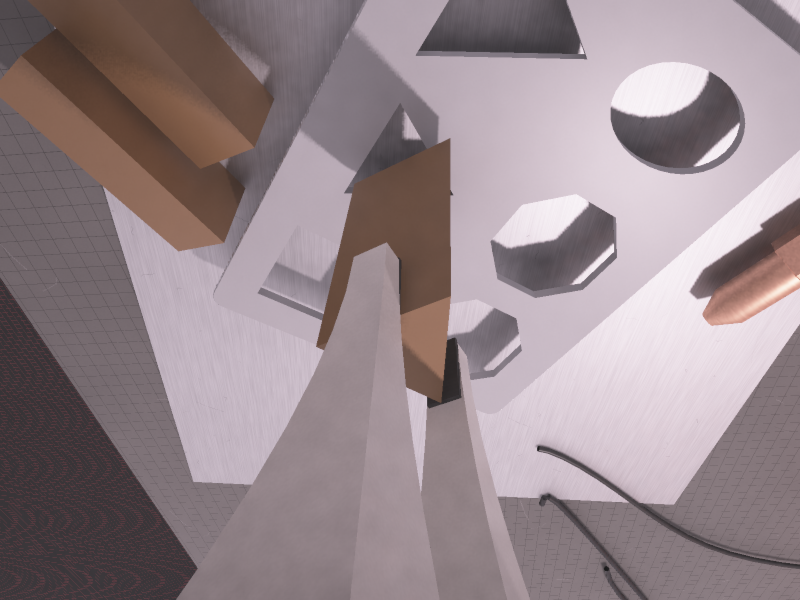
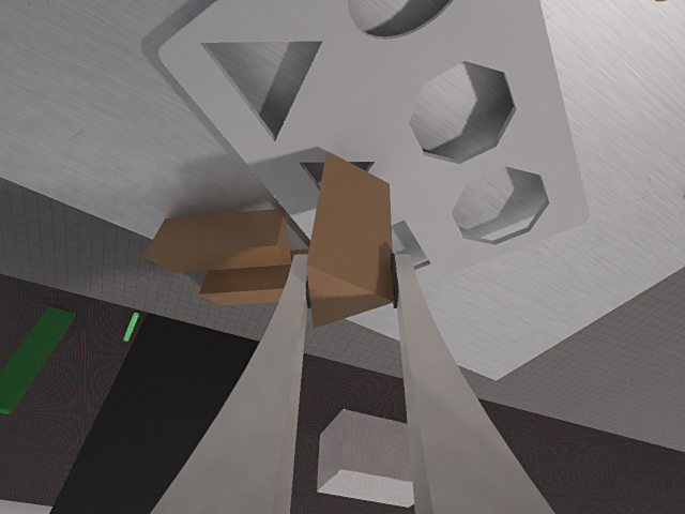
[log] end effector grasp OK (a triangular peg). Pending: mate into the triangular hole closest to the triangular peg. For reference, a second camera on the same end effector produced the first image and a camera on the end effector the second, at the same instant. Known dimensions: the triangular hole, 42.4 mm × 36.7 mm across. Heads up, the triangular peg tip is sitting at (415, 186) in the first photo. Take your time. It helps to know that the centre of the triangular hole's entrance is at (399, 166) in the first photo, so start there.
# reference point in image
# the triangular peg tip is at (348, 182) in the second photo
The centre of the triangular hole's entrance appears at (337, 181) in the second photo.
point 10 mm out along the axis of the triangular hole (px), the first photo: (398, 180)
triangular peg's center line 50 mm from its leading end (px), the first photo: (408, 269)
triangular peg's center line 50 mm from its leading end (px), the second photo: (343, 242)
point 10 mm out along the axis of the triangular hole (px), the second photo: (336, 190)
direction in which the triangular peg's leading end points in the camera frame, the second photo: [0.06, -0.69, 0.73]
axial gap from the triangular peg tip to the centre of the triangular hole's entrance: 7.5 mm
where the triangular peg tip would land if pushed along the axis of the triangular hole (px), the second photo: (348, 176)
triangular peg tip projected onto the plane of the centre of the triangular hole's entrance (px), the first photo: (415, 176)
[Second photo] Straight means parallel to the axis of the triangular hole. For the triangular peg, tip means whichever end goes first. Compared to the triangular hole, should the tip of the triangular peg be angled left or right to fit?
Left.
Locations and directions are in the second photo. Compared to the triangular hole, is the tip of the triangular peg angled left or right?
Right.
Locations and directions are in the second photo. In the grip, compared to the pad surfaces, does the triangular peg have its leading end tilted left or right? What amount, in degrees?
right, 3 degrees
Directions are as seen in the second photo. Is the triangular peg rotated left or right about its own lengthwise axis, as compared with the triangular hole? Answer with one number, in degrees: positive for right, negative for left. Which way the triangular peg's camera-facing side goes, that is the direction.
30
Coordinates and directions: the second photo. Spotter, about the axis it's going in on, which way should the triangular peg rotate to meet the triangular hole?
Counterclockwise
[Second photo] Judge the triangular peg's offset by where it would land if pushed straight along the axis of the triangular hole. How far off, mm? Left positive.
-6.5 mm
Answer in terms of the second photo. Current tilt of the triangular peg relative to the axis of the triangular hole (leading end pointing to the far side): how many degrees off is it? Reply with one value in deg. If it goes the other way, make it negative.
-2
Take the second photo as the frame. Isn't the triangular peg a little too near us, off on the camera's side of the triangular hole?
Yes
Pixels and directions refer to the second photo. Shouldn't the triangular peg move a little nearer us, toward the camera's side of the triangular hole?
No
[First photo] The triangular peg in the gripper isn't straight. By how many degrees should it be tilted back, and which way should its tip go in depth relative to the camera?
2°, tip toward the camera
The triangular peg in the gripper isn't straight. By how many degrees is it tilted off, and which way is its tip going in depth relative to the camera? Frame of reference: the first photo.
2°, tip away from the camera
